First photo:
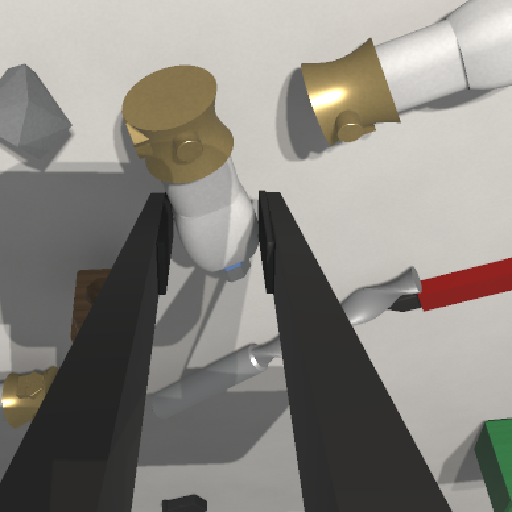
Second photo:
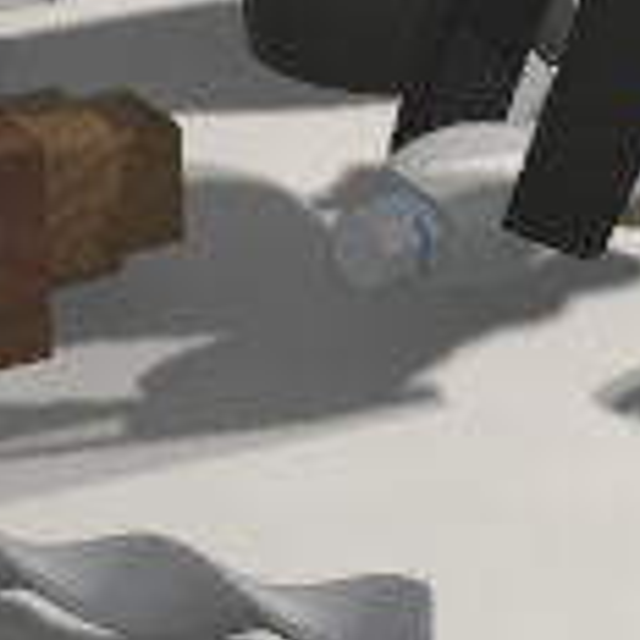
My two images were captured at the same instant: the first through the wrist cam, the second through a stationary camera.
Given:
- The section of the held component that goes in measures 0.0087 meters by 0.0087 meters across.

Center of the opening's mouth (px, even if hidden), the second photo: (153, 164)
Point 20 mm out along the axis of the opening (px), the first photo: (93, 245)
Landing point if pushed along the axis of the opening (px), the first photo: (232, 285)
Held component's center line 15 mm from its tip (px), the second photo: (453, 214)
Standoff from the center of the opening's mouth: 8.1 mm
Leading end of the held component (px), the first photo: (233, 267)
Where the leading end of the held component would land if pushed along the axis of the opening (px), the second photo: (295, 264)
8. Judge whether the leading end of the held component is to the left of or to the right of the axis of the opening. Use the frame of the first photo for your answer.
Right
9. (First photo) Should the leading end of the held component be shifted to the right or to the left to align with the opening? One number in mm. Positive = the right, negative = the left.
-32.9
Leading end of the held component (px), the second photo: (358, 250)
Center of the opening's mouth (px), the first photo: (103, 292)
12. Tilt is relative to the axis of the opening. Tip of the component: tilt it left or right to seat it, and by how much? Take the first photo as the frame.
Left by 13°
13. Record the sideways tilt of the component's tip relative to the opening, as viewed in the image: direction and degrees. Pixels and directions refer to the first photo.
Right, 13°
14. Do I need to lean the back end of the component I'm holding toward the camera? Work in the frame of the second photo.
Yes.
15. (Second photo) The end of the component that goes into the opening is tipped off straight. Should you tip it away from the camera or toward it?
away
